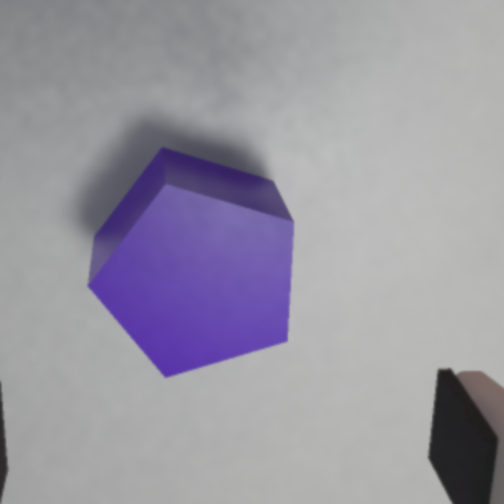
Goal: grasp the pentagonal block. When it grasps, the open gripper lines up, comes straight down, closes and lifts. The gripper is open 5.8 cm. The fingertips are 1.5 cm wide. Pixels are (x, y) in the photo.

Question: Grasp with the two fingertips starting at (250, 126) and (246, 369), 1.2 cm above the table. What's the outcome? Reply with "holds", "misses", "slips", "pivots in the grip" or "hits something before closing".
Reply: holds
